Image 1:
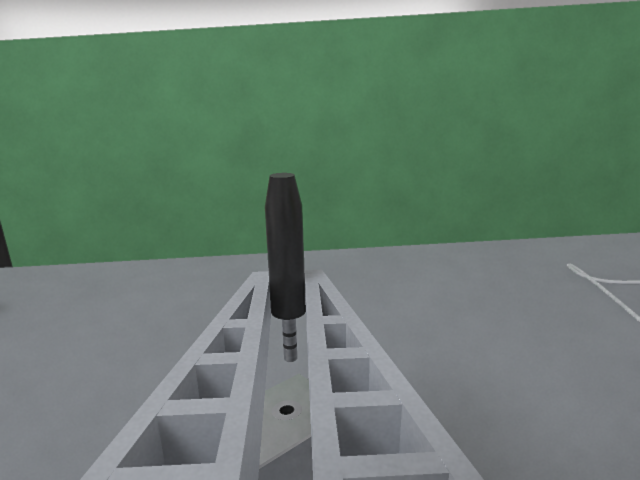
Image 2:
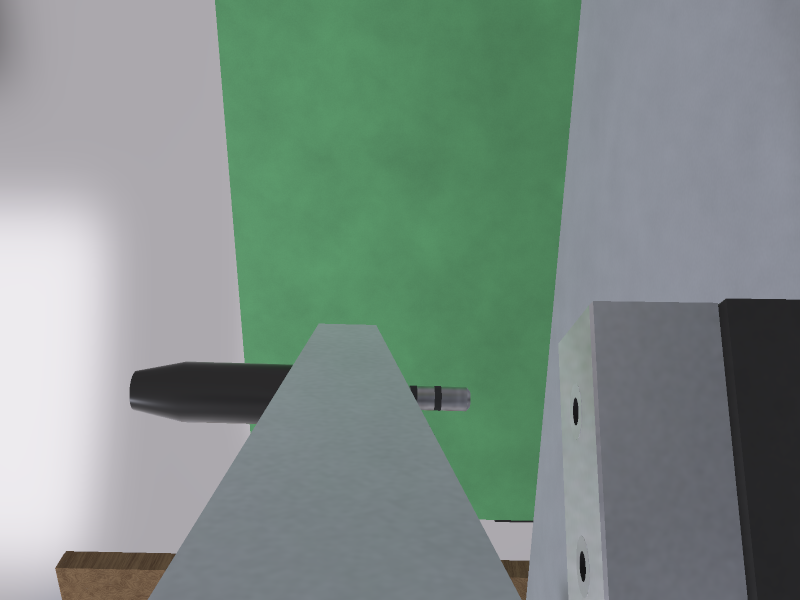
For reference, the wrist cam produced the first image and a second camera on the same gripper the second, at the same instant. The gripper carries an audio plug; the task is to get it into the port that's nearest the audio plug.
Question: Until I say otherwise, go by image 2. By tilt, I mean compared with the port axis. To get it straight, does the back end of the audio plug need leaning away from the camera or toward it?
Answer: Away from the camera
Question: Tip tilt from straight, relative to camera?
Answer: 3° away from the camera.
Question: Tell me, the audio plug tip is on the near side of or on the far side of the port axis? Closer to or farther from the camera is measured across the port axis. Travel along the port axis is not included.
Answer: Near side
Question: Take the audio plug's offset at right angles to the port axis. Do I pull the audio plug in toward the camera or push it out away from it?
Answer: Push it out away from the camera, 2 mm.
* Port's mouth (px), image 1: [286, 410]
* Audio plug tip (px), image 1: [290, 359]
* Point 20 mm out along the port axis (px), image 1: [280, 343]
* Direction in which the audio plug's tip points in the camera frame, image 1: [0.02, 0.94, 0.33]
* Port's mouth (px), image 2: [575, 411]
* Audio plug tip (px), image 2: [469, 399]
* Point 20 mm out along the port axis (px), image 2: [439, 409]
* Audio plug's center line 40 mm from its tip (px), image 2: [191, 391]
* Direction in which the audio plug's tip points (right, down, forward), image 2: [1.00, 0.03, 0.04]
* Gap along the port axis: 16 mm
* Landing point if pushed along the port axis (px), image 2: [578, 401]
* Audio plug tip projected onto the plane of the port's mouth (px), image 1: [295, 411]
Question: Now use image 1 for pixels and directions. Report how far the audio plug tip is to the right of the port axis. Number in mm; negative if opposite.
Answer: +2
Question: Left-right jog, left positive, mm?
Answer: 2 mm
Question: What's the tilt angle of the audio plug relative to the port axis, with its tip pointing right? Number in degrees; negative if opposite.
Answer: -2
